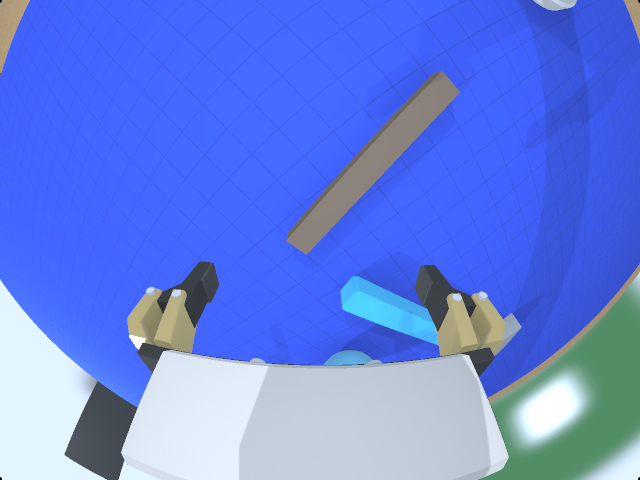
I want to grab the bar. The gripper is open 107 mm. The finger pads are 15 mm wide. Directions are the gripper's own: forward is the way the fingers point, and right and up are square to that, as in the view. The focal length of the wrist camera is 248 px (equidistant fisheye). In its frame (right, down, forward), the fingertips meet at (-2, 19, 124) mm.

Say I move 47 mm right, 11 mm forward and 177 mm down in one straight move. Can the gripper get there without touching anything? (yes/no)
yes

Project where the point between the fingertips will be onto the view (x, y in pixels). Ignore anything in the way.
(359, 400)
